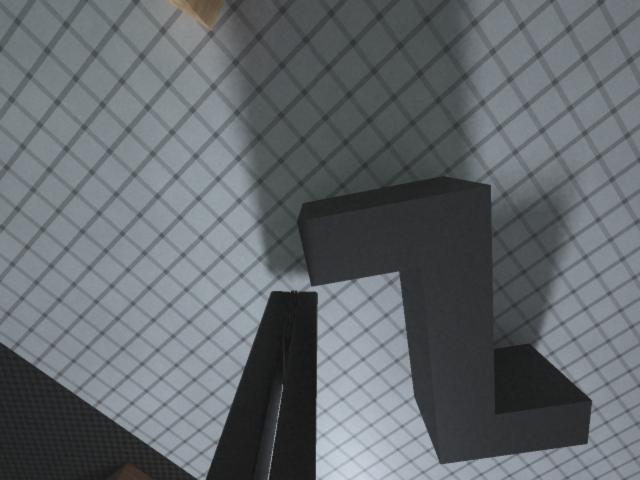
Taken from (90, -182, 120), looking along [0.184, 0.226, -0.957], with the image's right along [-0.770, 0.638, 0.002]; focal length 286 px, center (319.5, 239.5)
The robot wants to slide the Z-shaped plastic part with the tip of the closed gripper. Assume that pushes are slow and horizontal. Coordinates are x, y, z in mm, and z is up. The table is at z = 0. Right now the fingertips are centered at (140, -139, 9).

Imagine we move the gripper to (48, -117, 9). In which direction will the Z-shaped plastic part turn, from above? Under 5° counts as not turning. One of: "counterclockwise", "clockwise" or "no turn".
clockwise

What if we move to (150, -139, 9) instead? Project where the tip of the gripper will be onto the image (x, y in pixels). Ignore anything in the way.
(278, 322)

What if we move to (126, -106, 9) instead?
(365, 341)

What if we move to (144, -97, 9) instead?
(345, 375)

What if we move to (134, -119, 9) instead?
(332, 332)
